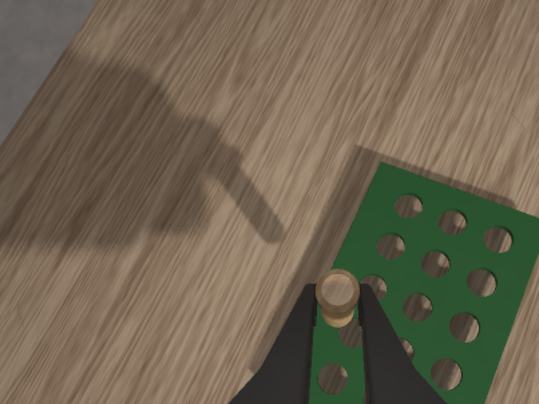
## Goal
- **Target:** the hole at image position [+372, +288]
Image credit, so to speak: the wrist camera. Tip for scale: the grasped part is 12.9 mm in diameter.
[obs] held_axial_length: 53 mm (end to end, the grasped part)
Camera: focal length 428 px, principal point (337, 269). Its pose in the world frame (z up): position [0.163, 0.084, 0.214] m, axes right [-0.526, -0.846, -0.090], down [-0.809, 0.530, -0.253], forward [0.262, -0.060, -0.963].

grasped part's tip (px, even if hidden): (337, 311)
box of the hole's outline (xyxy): [357, 273, 386, 302]
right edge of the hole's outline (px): (386, 287)
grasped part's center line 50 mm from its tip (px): (337, 291)
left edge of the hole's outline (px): (357, 288)
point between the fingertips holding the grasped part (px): (337, 287)
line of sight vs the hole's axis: 12.2°
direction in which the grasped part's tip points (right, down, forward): [0.00, 0.21, 0.98]
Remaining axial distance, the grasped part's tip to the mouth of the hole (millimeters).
Hard to tell from nearly end-on: roughly 9 to 31 mm. A look from the side would settle it.
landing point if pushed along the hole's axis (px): (342, 320)
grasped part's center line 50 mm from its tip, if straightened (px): (322, 284)
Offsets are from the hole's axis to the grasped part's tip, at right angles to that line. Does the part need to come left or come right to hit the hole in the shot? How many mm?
Right, 14.0 mm
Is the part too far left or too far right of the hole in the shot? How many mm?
Left, 14.0 mm
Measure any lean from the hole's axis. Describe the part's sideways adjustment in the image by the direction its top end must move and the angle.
Left, 5.2°
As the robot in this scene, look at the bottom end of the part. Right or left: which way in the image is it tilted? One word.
left
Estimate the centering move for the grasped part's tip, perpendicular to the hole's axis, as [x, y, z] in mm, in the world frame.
[5.4, -19.9, 0.0]
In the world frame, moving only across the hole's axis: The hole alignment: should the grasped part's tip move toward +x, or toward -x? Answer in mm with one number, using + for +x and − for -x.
5.4
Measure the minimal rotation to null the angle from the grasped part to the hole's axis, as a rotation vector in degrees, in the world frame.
[-3, 5, 0]
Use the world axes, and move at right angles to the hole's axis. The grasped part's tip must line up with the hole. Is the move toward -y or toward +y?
-y
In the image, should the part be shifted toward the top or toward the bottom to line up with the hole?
Toward the top
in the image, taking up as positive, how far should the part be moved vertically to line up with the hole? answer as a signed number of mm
+15.1 mm
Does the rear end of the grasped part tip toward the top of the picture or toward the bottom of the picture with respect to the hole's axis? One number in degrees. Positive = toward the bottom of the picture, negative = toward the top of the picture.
2.3
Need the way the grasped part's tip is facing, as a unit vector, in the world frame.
[0.08, 0.06, -1.00]
